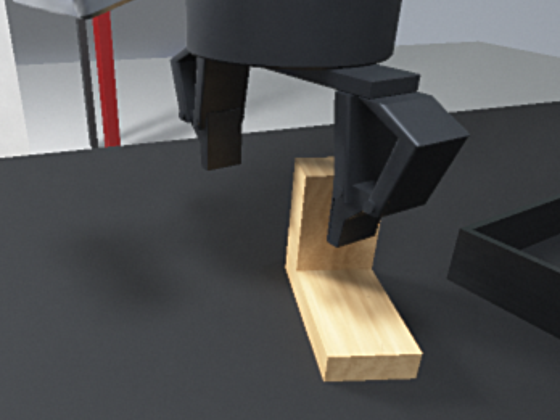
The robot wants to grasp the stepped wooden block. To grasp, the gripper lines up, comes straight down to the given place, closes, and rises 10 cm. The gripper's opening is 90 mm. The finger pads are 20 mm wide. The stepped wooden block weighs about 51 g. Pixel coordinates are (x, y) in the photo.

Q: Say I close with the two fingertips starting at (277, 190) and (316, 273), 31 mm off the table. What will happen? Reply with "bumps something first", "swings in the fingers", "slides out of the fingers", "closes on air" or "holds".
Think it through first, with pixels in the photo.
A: Way in: clear.
The fingers overlap it by 29 mm from their tips.
Width at the pads: 24 mm
Once gripped, the pads press on it head-on.
Weight: about 51 g
Center of mass: (338, 257), 22 mm horizontally from the middle of where it's gripped
The pads can hold that.
Answer: holds
